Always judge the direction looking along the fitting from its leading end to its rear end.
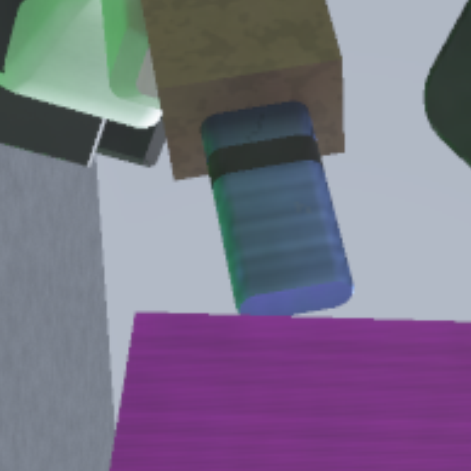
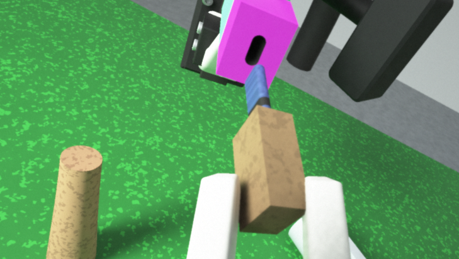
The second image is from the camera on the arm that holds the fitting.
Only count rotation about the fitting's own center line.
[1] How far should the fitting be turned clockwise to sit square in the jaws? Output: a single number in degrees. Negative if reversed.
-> 28

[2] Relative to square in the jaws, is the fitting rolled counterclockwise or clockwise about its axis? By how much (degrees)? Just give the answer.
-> 28° counterclockwise
